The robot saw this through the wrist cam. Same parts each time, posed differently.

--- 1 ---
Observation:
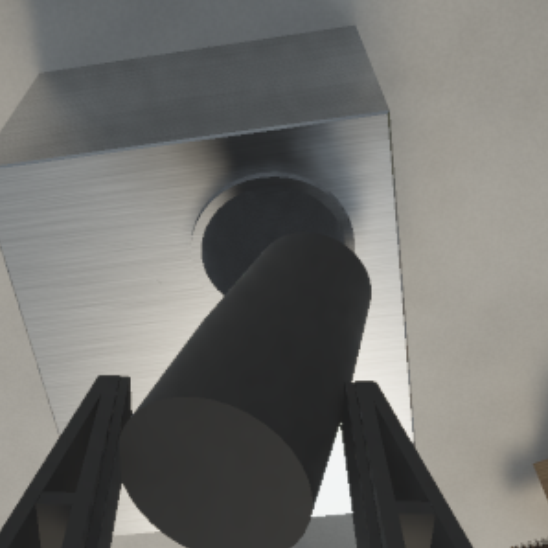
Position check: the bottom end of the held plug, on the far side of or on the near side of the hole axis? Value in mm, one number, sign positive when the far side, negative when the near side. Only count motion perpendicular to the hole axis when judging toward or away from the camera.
3.5
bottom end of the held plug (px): (312, 286)

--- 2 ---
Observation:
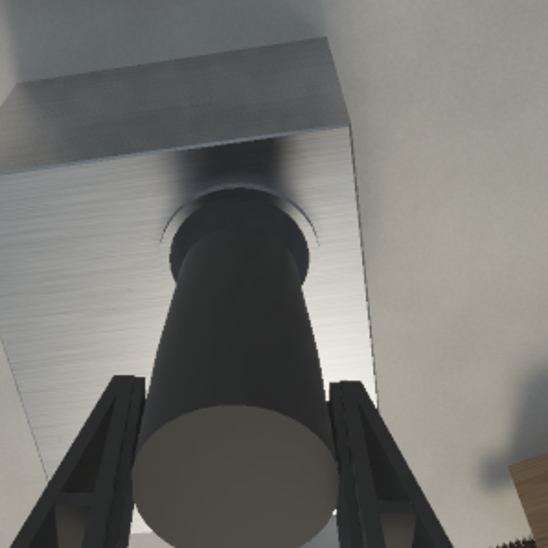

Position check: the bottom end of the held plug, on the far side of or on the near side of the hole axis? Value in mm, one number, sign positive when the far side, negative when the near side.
0.0
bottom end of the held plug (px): (238, 279)

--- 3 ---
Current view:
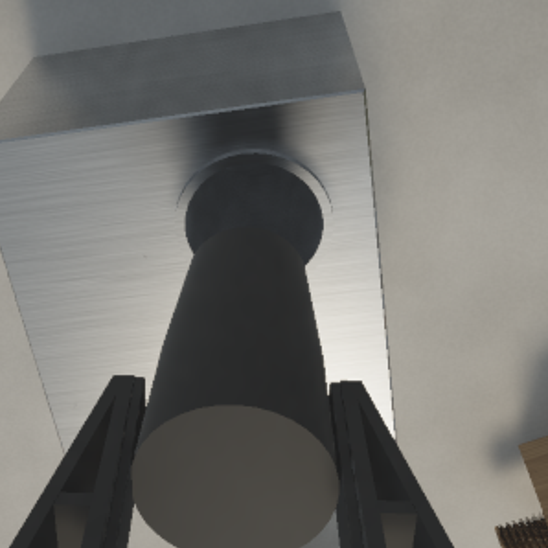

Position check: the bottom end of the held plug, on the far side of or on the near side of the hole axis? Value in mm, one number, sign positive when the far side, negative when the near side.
3.9
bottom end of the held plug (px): (247, 279)

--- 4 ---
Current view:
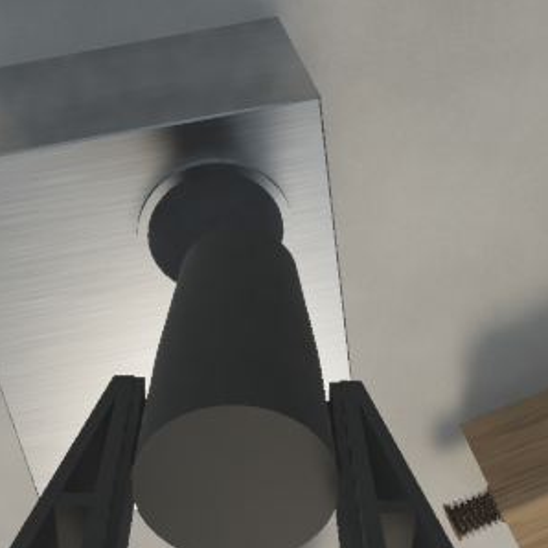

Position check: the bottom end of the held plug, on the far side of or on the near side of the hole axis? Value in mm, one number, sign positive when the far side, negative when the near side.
2.2
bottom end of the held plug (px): (238, 279)
